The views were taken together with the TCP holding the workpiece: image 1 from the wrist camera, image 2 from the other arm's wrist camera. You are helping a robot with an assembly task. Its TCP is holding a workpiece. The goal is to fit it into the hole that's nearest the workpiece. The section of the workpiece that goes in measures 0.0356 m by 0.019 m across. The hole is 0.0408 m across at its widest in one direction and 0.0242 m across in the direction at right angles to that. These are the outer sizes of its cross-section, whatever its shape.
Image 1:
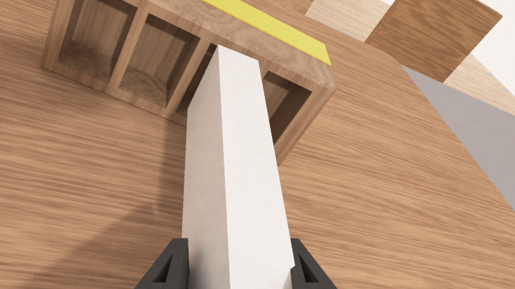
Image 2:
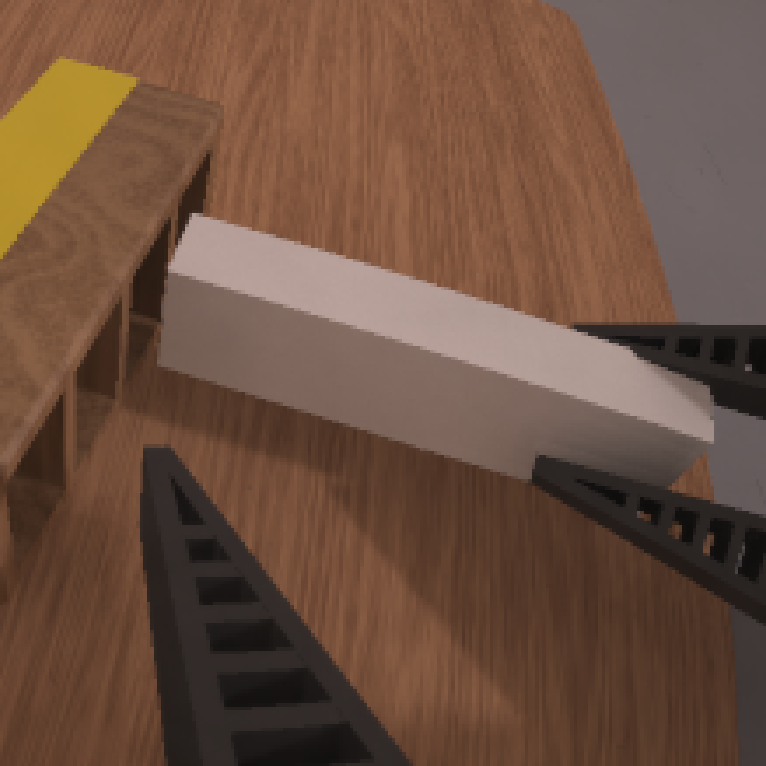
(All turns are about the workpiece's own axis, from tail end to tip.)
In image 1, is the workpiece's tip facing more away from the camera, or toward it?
Away
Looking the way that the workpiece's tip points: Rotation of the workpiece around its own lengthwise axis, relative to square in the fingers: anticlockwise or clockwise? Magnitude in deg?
25 degrees clockwise
